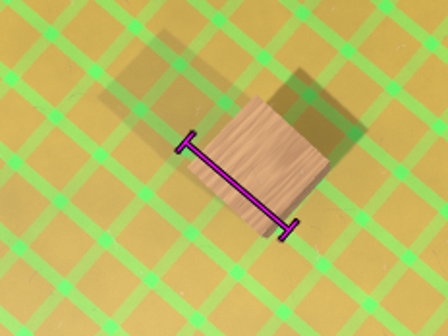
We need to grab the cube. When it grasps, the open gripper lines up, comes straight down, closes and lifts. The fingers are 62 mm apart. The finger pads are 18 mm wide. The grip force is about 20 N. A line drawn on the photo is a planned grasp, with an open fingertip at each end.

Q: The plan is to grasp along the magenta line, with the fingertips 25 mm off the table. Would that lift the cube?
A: Yes
